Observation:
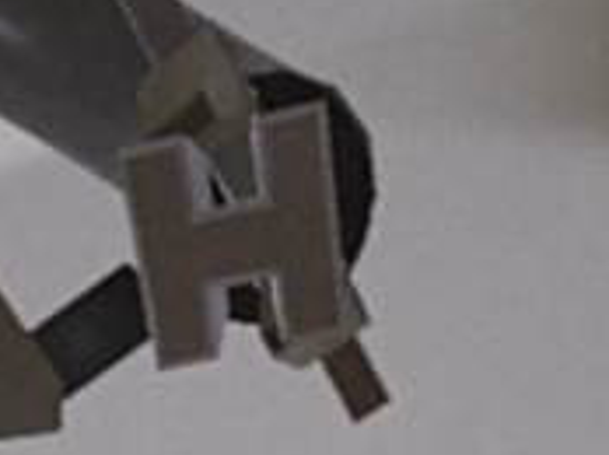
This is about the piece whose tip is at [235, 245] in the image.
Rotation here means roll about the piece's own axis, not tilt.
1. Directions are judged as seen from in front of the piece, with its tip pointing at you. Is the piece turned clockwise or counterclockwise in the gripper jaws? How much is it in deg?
Clockwise, 23 deg

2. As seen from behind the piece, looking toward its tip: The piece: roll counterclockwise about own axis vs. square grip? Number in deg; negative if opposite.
23

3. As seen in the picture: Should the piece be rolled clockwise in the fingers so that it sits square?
No

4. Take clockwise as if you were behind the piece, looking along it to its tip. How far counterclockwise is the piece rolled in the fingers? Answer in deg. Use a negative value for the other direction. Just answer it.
23
